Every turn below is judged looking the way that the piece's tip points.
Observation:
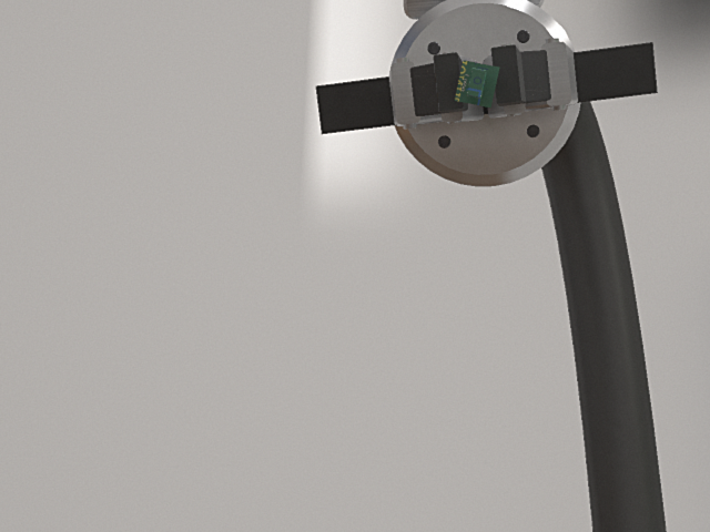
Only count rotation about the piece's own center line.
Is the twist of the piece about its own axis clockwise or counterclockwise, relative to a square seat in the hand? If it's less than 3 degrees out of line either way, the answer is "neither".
Counterclockwise
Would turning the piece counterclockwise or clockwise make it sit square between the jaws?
Clockwise
